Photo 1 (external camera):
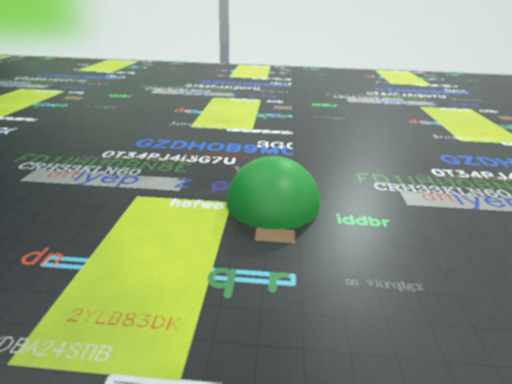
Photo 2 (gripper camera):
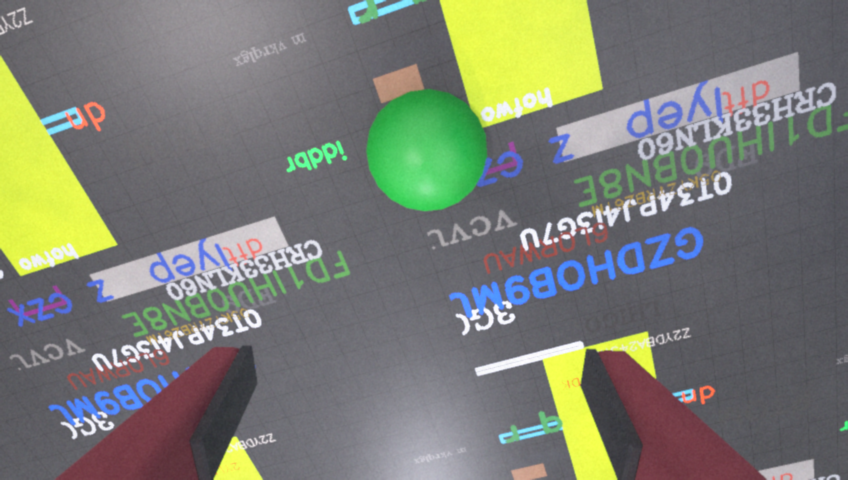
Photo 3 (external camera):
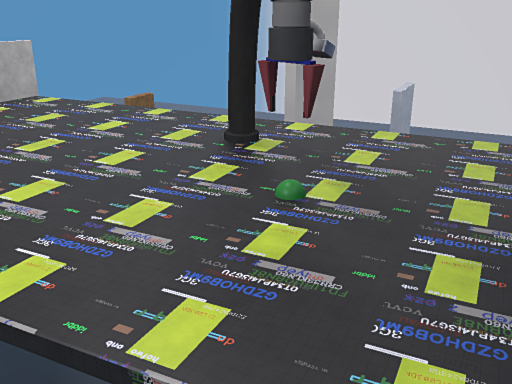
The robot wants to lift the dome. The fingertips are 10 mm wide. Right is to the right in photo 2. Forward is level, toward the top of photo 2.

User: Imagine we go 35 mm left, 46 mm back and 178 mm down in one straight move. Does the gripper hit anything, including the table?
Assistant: Yes
